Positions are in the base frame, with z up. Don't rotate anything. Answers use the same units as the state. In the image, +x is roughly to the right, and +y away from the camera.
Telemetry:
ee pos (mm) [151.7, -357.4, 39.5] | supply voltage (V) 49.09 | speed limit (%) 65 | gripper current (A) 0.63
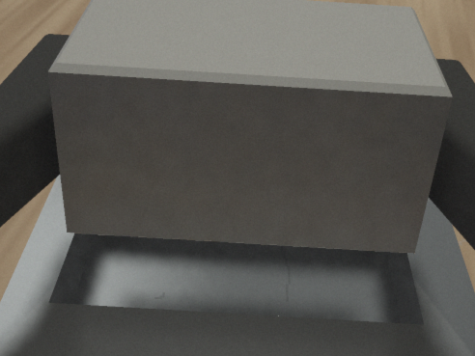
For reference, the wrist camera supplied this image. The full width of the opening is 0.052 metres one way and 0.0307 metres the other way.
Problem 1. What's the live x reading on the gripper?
151.7 mm
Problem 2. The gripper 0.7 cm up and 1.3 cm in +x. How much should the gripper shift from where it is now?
[13.0, 0.0, 7.0]
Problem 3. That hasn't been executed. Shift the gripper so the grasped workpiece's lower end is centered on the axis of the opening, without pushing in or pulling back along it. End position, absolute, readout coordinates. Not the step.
[151.9, -358.7, 39.5]
